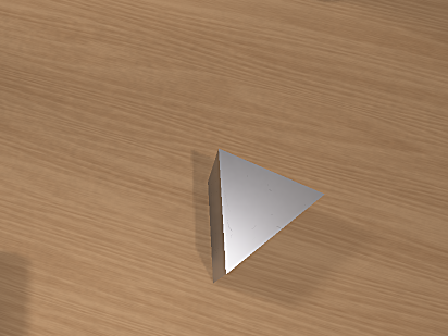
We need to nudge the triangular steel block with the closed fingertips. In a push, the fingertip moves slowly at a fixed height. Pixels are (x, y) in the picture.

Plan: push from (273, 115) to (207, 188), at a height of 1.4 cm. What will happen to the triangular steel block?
It slides, and turns counterclockwise by about 25° (seen from above).
